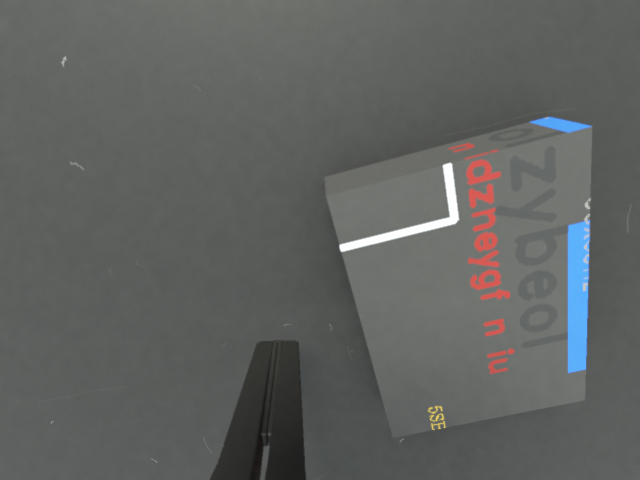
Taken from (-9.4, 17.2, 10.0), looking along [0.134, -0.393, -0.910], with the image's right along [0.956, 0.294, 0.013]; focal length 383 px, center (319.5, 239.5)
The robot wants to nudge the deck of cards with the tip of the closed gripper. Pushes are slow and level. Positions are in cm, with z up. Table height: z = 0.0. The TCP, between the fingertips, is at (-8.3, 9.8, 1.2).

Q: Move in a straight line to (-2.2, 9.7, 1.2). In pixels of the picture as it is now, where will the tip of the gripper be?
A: (466, 392)

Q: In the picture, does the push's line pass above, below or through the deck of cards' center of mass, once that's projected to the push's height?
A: Below it

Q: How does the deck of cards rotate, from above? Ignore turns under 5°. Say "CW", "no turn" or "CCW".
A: CCW

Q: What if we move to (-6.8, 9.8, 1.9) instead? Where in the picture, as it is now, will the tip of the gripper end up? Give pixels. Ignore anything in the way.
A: (327, 374)
